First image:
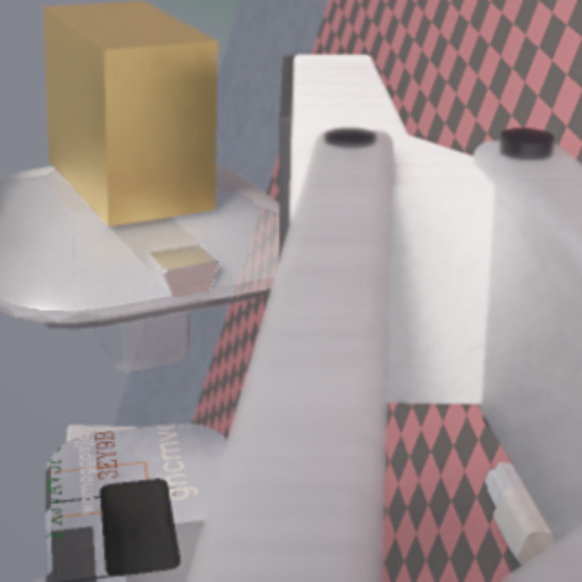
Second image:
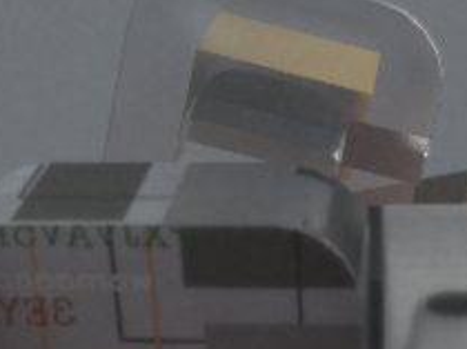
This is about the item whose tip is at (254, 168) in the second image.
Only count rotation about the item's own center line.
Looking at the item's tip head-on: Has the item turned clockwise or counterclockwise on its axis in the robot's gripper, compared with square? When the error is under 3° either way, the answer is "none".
Clockwise

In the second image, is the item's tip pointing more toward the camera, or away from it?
Toward
